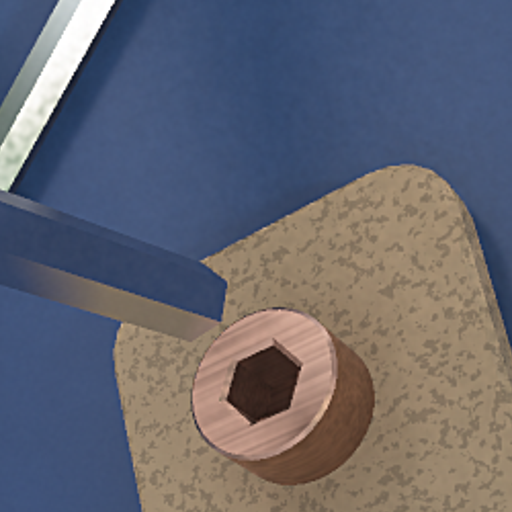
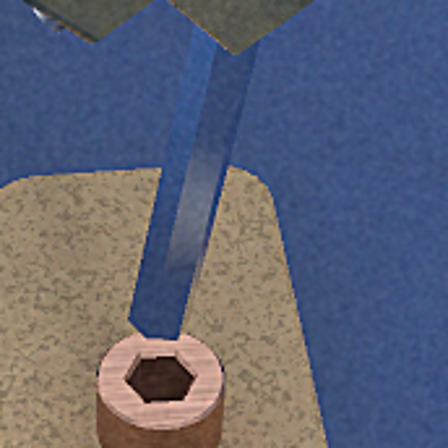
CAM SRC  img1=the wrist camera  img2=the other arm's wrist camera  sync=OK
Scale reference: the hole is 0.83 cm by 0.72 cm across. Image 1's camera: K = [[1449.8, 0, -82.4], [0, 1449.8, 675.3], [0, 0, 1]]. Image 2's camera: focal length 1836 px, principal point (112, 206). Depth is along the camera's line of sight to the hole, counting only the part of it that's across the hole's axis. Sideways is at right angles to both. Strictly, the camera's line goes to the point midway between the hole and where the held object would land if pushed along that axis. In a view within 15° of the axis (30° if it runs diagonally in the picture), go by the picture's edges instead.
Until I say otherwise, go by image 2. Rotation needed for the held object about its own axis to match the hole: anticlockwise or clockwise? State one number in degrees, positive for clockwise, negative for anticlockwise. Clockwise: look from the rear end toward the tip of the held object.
+2
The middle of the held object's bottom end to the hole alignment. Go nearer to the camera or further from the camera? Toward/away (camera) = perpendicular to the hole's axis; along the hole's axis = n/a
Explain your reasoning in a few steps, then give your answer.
Image 2: tip at (157, 323), hole at (160, 376)
Image 1: tip at (199, 303), hole at (259, 382)
Let g be the gap along the axis, d the offset away from image 2's camera, and s the offset to the right in image 2
s ≈ -0.6 mm
In image 2 it looks 6.1 mm out along the axis: 0.65 g + 0.76 d = 6.1
In image 1 it looks 9.0 mm out along the axis: 0.55 g - 0.62 d + 0.56 s = 9.0
Solving: g = 13.2 mm, d = -3.3 mm
Answer: Further
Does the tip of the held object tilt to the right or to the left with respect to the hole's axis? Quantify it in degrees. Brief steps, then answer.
Tip at (157, 323)
30 mm back along its center line: (207, 115)
If it were straight, that would be at (162, 132)
The difference has a component of 44.8 px to the right
At about 9.41 px/mm, that's 44.8 / 9.41 = 4.8 mm
Its rear end leans asin(4.8 / 30) = 9° that way, so its tip points to the left
Answer: 9 degrees left
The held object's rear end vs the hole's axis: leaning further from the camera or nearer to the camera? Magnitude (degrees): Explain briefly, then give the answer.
If it were straight, the held object would be seen about 42° from end-on
It's seen about 49° from end-on
Its rear end leans 49 - 42 = 7° further from the camera, so its tip points nearer to the camera
Answer: 7 degrees further
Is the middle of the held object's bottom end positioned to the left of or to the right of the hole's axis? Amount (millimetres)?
0.6 mm left
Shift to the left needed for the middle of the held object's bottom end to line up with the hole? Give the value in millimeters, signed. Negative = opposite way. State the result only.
-0.6
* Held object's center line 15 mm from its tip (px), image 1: (96, 269)
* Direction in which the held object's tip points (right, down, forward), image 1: [0.74, 0.03, 0.68]
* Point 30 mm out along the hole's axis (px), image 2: (166, 200)
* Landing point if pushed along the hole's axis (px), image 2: (155, 396)
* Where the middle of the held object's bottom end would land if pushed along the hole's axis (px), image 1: (262, 351)
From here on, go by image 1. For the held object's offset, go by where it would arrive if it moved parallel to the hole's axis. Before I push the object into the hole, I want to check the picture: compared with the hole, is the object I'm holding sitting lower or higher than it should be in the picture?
higher
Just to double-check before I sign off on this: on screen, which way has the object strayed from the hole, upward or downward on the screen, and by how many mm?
Upward, 2.6 mm
